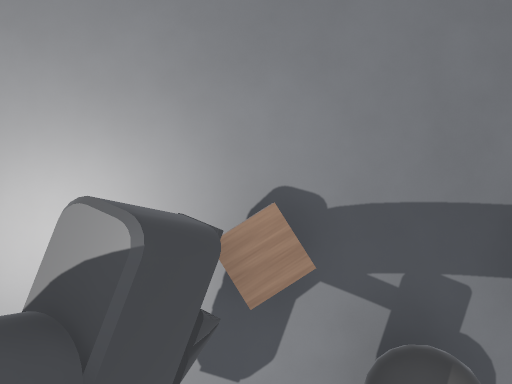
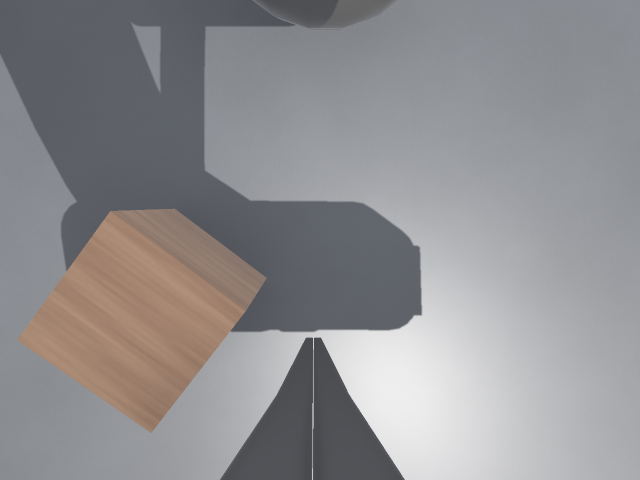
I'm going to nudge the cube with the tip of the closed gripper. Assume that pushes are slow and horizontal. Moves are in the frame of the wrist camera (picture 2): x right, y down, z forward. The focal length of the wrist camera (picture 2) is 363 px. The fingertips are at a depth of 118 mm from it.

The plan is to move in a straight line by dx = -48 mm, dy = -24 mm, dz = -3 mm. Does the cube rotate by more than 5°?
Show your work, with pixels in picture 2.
The push goes from [313, 352] to [161, 279].
In picture 2, it goes mostly left.
The center of mass is at [164, 303].
The push's line passes above the center of mass.
Pushing left, above the center of mass, turns it counterclockwise.
Answer: Yes

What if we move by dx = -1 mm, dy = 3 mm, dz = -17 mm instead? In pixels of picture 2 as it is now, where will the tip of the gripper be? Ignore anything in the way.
[308, 382]

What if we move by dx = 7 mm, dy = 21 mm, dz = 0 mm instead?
[335, 418]

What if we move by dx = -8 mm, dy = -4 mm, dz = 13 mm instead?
[292, 331]
